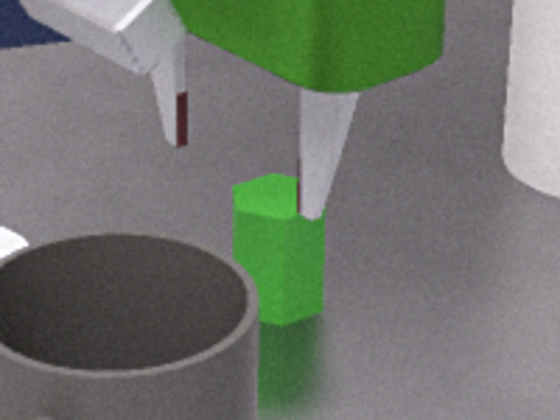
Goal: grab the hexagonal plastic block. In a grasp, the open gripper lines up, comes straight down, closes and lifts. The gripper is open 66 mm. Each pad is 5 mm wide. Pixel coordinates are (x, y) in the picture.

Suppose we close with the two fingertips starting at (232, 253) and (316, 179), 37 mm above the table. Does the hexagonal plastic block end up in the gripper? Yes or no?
Yes
